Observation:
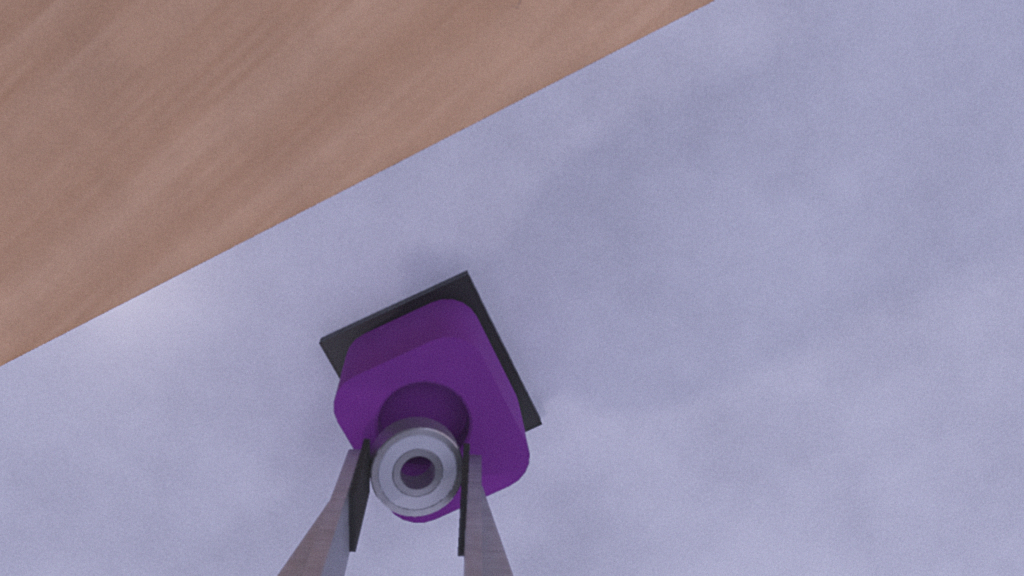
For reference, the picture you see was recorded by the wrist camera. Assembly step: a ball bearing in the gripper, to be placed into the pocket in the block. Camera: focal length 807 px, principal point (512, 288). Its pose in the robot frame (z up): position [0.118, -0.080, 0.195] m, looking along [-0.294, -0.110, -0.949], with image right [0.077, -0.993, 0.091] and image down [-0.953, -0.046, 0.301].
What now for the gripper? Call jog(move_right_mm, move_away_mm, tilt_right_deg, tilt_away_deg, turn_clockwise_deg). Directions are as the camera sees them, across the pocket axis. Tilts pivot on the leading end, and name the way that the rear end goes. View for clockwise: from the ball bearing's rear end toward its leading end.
jog(1.8, -7.7, -7, 8, 0)

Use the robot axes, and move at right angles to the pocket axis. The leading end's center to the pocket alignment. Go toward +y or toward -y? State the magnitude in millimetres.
-y, 2 mm

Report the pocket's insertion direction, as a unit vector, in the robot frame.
[0.00, 0.00, -1.00]

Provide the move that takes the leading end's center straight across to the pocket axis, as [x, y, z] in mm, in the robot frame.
[7.7, -1.7, 0.0]

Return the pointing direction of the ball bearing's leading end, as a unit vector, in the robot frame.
[-0.13, 0.12, -0.98]

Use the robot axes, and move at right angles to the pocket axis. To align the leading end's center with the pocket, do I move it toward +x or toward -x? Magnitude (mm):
+x, 8 mm

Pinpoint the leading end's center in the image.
(414, 460)

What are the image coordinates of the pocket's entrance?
(423, 425)

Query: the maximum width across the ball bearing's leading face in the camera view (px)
92 px

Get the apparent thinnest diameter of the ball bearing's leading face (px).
83 px

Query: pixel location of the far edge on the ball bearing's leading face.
(413, 502)

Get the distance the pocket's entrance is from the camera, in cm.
18.6 cm

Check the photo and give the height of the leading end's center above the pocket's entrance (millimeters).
2 mm

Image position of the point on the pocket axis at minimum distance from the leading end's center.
(423, 429)

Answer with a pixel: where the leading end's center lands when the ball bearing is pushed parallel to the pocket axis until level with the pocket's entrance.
(414, 455)
